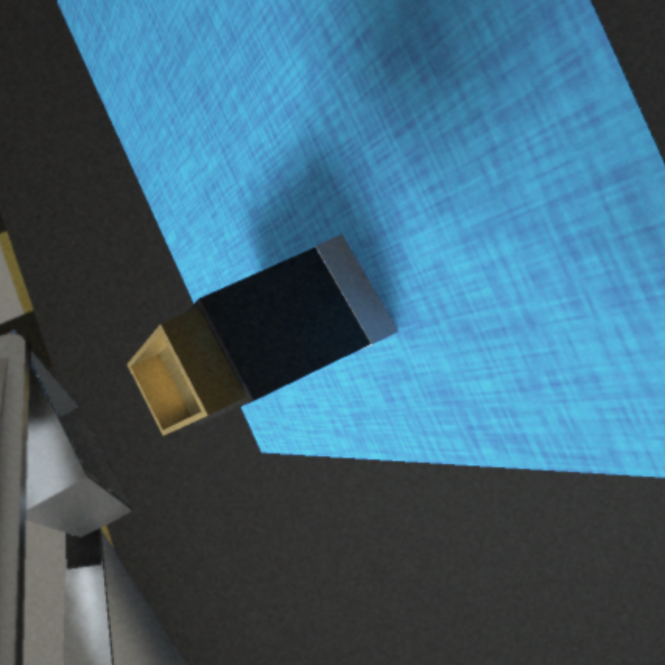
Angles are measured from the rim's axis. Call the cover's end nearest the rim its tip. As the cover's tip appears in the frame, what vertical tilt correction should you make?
Tip tilted down
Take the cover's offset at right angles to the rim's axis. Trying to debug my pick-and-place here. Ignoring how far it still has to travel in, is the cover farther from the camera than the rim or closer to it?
Closer
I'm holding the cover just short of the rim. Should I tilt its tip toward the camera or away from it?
Away from the camera.
